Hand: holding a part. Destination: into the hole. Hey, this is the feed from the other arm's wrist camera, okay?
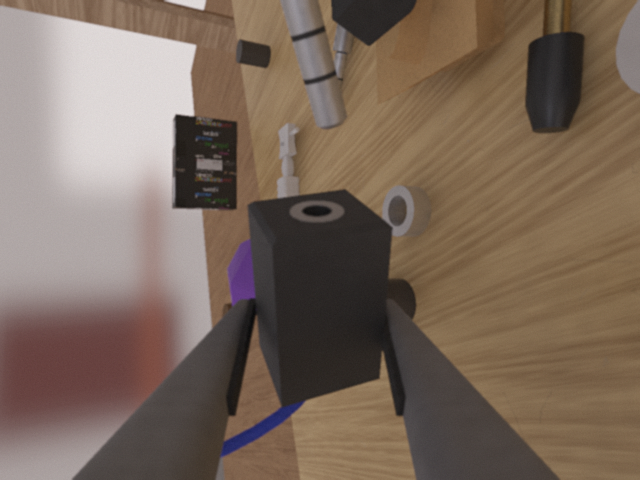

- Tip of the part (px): (333, 125)
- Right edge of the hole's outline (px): (332, 211)
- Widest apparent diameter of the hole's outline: 31 px
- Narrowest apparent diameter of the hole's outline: 12 px
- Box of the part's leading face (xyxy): [322, 120, 343, 129]
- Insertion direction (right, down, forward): [0.01, 0.89, 0.45]
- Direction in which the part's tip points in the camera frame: [0.28, 0.83, 0.48]
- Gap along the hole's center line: 18 mm
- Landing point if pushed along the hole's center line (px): (332, 208)
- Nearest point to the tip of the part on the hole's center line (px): (316, 126)
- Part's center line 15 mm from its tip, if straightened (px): (334, 41)
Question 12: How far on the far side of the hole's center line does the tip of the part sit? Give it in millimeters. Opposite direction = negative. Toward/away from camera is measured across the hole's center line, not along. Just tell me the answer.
+2
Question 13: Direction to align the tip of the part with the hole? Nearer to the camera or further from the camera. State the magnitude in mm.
2 mm nearer
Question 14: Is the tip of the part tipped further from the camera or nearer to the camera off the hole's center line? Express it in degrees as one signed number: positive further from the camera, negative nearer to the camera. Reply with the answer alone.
+4
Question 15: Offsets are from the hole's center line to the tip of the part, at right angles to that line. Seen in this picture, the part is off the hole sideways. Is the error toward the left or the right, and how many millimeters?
Toward the right, 3 mm
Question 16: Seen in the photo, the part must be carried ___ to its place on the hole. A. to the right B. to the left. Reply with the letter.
B
